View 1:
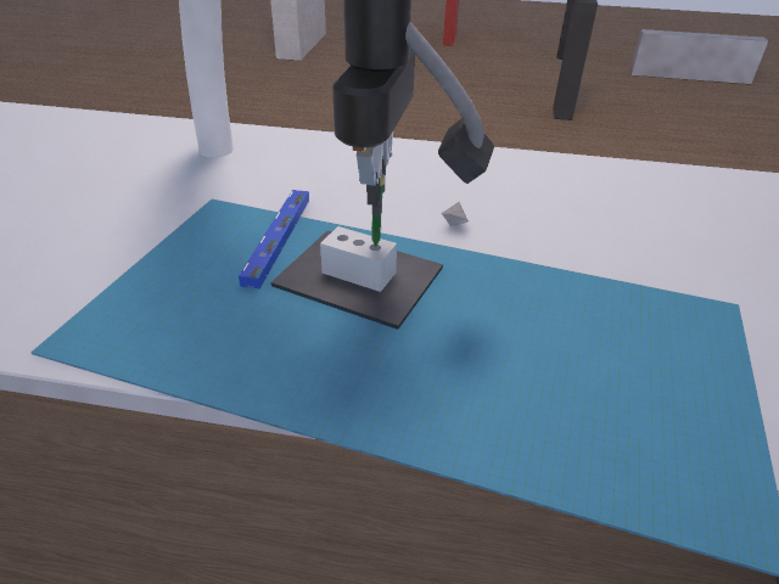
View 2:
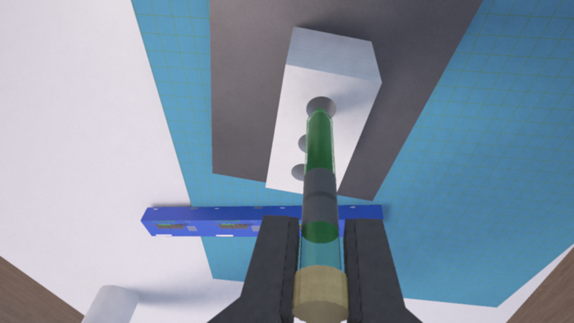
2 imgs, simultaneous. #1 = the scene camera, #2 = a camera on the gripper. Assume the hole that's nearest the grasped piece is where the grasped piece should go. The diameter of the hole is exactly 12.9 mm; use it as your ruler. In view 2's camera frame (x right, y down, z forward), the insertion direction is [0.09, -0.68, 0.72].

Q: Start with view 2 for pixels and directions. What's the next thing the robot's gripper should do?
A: It's lined up and straight, so push it straight in.
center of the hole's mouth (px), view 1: x=375, y=247
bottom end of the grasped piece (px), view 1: x=375, y=246
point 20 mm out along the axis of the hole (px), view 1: x=375, y=231
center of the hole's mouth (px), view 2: x=321, y=109
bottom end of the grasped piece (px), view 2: x=319, y=110
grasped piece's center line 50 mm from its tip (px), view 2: x=319, y=200
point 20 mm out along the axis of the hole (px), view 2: x=320, y=139
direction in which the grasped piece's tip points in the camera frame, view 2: [0.07, -0.67, 0.74]
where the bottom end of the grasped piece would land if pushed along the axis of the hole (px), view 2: x=319, y=108
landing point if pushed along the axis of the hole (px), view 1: x=375, y=247
